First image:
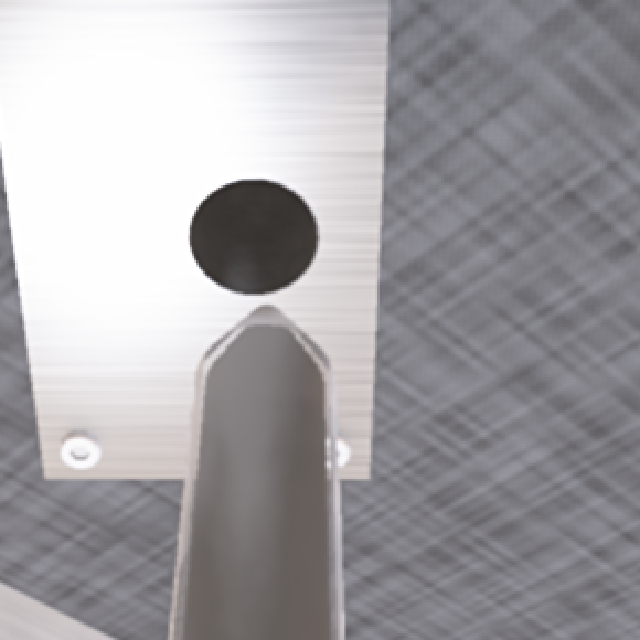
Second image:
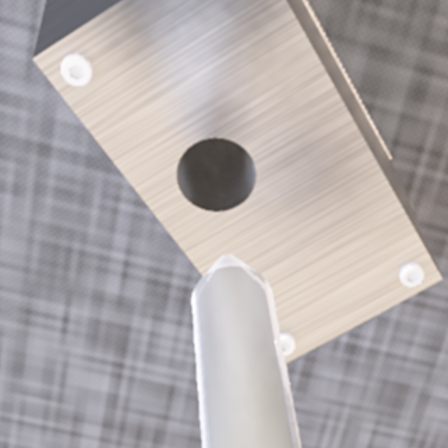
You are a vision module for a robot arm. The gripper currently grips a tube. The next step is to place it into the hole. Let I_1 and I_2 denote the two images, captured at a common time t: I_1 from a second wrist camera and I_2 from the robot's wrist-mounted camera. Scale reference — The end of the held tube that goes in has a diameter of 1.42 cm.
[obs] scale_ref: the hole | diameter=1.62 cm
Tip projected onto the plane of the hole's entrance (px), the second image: (219, 197)
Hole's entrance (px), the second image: (216, 175)
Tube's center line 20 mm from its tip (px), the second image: (235, 324)
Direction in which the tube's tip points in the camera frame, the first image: [0.04, -0.63, 0.78]
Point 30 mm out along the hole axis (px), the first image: (246, 374)
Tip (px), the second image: (227, 262)
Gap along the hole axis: 25.7 mm
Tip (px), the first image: (267, 318)
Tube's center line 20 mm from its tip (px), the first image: (263, 427)
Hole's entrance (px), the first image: (253, 238)

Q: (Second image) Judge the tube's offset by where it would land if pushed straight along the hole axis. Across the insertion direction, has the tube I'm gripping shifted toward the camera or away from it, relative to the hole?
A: It has shifted away from the camera.
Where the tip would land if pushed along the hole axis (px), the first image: (270, 205)

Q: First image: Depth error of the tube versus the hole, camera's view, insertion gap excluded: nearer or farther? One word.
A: nearer

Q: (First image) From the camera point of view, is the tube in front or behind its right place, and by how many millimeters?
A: In front, 4.4 mm

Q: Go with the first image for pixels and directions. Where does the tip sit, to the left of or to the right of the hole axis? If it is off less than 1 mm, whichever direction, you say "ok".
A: Right

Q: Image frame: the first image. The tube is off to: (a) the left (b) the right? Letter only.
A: b
